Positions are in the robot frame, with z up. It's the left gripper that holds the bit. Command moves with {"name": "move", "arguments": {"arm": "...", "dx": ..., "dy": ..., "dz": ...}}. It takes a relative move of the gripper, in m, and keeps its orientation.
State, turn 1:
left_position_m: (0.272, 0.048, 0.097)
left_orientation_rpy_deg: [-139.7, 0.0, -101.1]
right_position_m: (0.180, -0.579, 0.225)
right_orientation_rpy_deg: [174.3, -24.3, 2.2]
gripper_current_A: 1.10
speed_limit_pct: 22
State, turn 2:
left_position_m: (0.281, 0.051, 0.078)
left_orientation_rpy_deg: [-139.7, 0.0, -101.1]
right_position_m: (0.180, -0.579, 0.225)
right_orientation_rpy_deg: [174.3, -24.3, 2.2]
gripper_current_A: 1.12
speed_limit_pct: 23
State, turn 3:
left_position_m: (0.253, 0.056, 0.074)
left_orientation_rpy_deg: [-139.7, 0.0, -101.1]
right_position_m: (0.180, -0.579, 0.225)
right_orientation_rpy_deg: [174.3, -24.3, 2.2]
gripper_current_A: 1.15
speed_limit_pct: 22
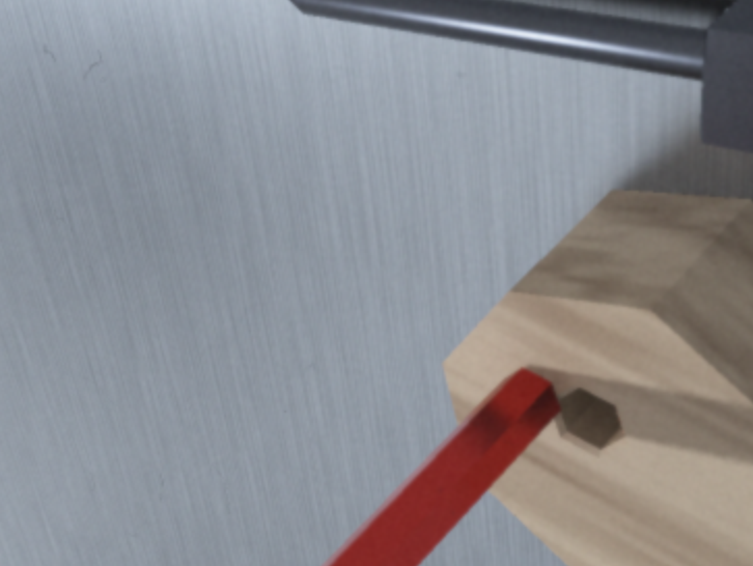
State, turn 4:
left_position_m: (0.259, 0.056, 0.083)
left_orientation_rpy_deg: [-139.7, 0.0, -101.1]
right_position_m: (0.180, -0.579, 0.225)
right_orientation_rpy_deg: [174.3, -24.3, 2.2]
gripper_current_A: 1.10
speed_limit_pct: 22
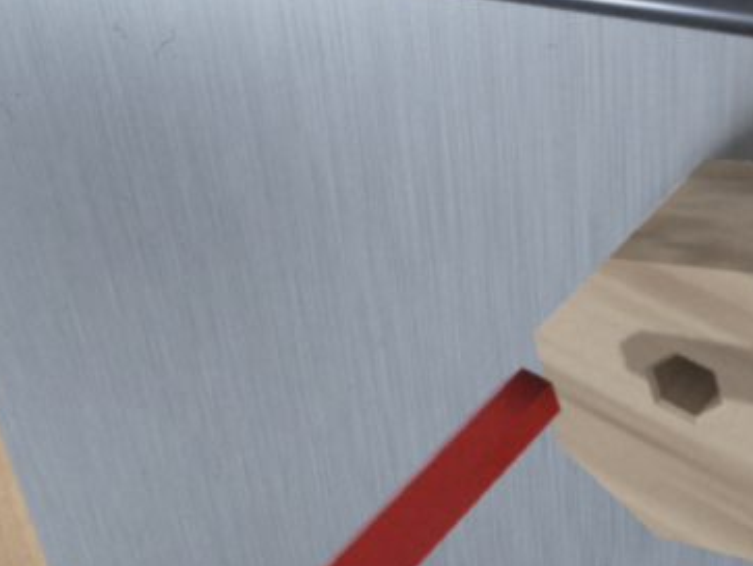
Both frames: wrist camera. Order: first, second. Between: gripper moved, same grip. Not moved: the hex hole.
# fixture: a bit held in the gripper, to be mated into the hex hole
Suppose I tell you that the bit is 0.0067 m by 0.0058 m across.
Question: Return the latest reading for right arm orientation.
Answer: [174.3, -24.3, 2.2]

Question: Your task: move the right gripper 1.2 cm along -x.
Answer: {"name": "move", "arguments": {"arm": "right", "dx": -0.012, "dy": 0.000, "dz": 0.000}}
